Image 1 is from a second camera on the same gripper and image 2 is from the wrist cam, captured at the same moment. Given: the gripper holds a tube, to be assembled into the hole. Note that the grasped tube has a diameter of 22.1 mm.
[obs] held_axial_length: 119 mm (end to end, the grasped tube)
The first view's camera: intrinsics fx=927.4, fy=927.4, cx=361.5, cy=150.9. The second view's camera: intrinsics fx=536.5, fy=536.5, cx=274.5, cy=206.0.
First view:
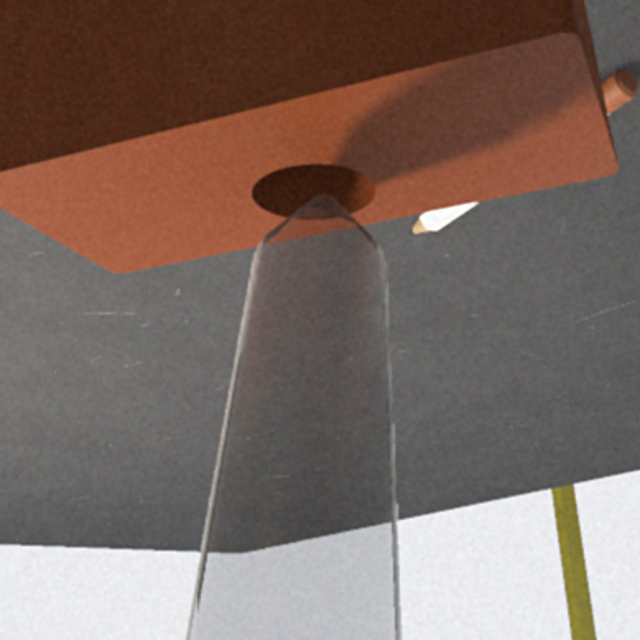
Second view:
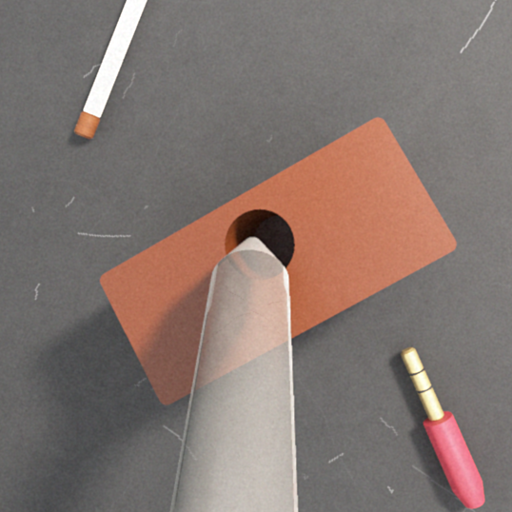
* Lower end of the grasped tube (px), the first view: (323, 207)
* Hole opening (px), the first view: (314, 193)
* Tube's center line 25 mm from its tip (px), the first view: (318, 291)
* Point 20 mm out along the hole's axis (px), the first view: (316, 297)
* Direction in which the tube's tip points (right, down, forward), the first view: [0.00, -0.48, 0.88]
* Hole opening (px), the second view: (259, 244)
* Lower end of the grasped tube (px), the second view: (252, 244)
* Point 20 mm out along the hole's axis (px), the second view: (248, 245)
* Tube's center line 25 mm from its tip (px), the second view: (249, 293)
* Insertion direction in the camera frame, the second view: [0.13, 0.05, 0.99]
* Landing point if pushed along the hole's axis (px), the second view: (254, 244)
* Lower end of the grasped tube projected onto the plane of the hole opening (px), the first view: (323, 193)
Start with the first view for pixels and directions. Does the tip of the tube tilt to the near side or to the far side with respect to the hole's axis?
Far side
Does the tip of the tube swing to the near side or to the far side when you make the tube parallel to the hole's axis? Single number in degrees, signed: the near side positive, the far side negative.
+32
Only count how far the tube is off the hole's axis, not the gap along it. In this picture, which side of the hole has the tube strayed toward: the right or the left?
It has strayed toward the right.
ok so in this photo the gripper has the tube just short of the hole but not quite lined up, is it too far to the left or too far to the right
too far to the right
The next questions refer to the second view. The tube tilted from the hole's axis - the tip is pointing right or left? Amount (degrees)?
6° left
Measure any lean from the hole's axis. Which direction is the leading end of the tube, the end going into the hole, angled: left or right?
left
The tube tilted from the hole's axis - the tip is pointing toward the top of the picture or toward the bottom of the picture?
Up
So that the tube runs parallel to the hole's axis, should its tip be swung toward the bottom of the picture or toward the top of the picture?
Down
